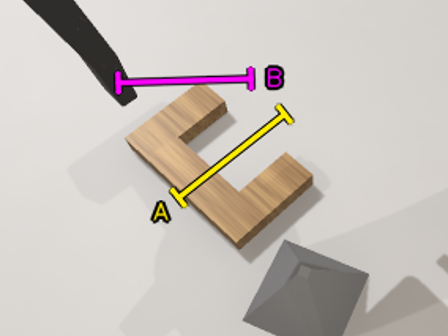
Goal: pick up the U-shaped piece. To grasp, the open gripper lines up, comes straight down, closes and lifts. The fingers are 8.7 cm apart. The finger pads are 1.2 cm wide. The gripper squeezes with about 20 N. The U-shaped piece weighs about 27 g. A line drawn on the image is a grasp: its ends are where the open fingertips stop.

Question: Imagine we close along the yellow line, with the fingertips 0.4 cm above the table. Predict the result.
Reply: It's held firmly, and lifts cleanly.
